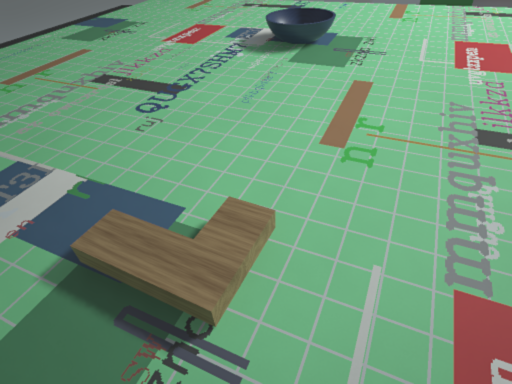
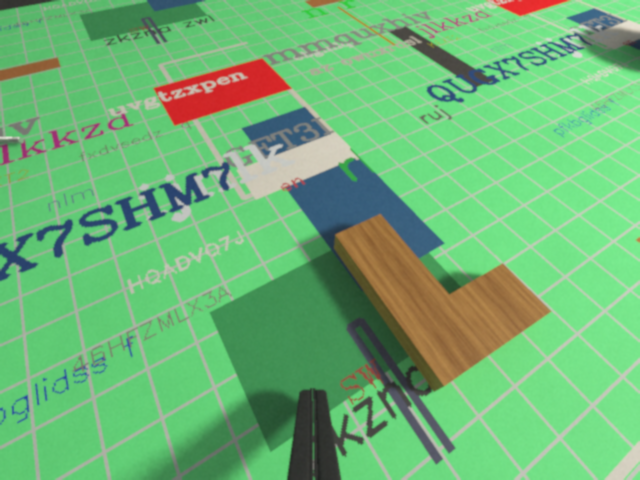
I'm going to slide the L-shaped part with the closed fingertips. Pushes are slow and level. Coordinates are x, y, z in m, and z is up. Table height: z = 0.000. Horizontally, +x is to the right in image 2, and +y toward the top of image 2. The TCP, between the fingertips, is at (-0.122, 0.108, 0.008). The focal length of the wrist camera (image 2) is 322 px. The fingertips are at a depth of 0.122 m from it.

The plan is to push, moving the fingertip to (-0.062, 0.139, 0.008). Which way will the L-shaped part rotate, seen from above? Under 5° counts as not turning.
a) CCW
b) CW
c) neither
a

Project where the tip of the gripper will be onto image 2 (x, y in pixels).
(450, 320)

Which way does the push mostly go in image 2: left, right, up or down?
right

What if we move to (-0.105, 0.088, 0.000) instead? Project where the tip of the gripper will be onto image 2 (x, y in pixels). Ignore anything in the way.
(359, 460)
